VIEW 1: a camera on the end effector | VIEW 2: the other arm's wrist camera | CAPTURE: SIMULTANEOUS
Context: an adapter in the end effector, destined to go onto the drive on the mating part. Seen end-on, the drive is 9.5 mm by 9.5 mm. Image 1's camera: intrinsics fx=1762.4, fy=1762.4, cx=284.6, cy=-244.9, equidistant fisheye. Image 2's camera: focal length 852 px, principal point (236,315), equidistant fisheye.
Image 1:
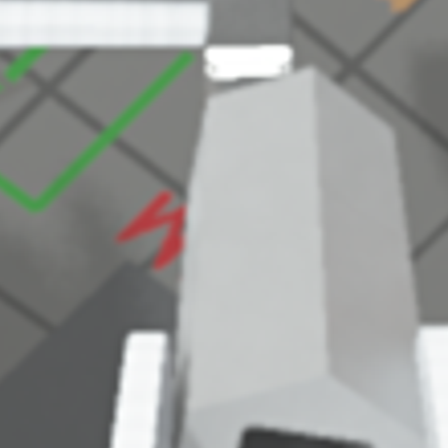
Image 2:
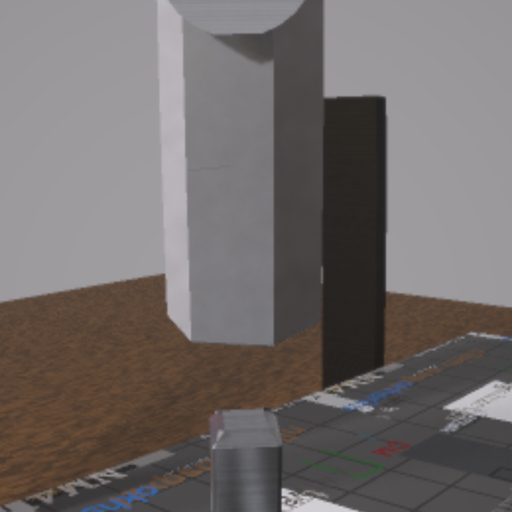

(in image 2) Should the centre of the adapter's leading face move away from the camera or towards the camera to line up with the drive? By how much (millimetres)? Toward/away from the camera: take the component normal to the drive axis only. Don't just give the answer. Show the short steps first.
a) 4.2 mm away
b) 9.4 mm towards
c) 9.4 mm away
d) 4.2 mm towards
Image 2: leading end at (242,320), drive at (244,418)
Image 1: leading end at (290,158), drive at (249,98)
Let g be the gap along the axis, d the offset away from image 2's camera, and s the offset to the right in image 2
s ≈ -0.1 mm
In image 2 it looks 13.3 mm out along the axis: 0.89 g + 0.46 d = 13.3
In image 1 it looks 4.2 mm across the axis (right is positive): 1.0 d - 0.02 s = 4.2
Solving: g = 12.8 mm, d = 4.2 mm
Answer: d
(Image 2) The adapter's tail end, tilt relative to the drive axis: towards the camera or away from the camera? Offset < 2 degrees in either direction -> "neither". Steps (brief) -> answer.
If it were straight, the adapter would be seen about 69° from end-on
It's seen about 69° from end-on
Its tail end leans 69 - 69 = 0°
Answer: neither
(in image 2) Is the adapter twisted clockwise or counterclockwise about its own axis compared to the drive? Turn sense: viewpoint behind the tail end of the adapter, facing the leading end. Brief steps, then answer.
Across its leading end, its midline runs from (172,317) to (315,323)
Matched to the drive, that would run from (170,322) to (314,317)
So it's rolled about 13° clockwise
Answer: clockwise
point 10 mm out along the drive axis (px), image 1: (247,144)
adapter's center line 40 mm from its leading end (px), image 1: (295,404)
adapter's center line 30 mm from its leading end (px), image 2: (240,96)
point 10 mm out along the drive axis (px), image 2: (244,351)
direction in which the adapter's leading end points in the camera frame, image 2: [0.01, 0.94, 0.35]
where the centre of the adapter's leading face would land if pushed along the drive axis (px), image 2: (243,405)
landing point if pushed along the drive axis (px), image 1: (289,99)
